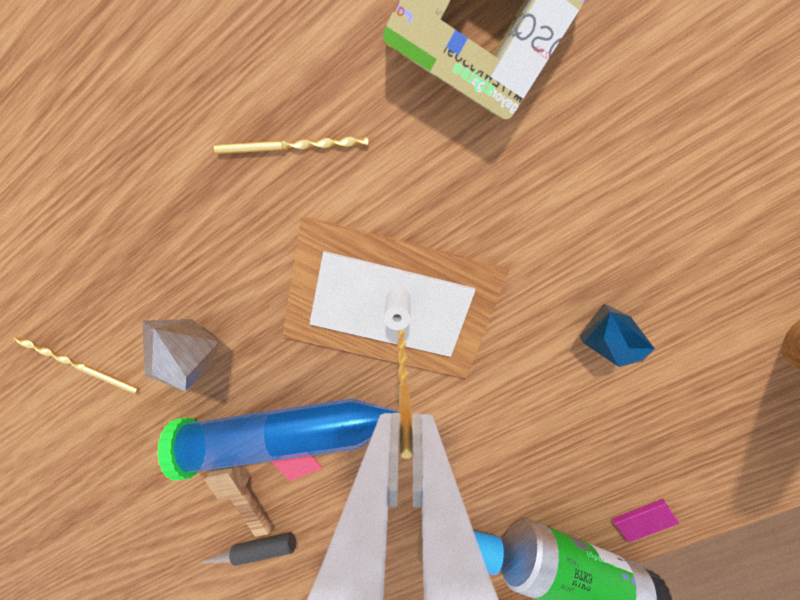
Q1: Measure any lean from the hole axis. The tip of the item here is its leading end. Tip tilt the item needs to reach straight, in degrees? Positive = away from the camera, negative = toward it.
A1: +2°

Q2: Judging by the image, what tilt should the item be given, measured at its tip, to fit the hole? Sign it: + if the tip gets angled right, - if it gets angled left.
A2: 3°

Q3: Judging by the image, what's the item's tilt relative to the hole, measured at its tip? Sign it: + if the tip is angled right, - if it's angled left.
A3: -3°

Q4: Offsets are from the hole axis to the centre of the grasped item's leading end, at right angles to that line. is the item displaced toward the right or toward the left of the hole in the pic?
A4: toward the right

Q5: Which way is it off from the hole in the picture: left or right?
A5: Right

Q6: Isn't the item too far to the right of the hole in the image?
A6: Yes
